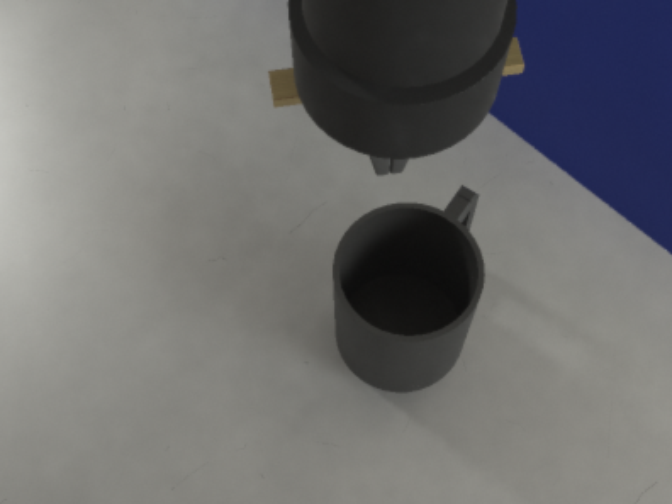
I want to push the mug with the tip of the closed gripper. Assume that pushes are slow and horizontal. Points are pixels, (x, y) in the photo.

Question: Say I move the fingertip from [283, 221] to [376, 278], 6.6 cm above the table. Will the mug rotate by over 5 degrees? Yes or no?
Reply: Yes
